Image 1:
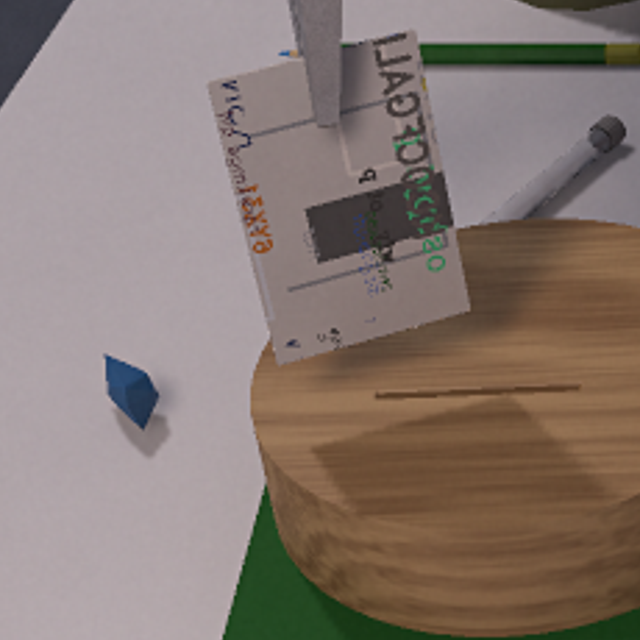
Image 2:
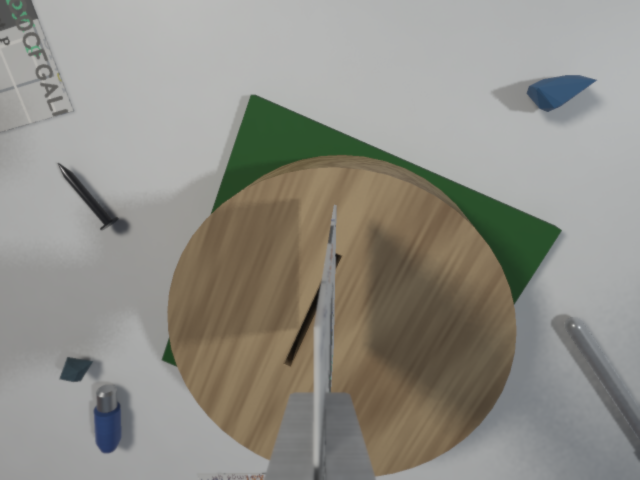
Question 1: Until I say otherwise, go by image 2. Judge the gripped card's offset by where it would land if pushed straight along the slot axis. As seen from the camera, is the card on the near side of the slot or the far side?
near
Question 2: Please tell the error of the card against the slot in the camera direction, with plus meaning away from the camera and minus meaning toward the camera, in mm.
-25 mm
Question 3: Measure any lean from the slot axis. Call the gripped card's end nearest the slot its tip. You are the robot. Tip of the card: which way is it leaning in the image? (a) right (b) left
b
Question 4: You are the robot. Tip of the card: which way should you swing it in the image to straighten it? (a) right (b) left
a
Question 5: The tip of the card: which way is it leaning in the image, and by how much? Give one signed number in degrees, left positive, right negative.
3°
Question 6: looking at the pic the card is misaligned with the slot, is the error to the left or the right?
to the right
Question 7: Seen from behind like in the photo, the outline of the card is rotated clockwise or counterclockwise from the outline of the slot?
counterclockwise
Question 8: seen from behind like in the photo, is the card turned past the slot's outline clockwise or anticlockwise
anticlockwise
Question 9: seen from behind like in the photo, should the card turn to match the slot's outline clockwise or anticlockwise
clockwise
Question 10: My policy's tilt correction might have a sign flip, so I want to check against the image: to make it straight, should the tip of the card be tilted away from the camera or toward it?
The tip should be tilted toward the camera.
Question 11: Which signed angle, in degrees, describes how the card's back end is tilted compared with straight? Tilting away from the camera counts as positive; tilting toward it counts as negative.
-2°
